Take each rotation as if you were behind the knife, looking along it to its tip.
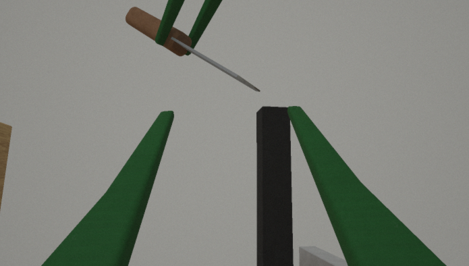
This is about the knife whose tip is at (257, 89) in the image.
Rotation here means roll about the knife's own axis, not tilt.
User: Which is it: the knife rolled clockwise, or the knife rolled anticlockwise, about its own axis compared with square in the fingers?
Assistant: Anticlockwise
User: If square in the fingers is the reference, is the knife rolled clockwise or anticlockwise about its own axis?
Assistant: Anticlockwise
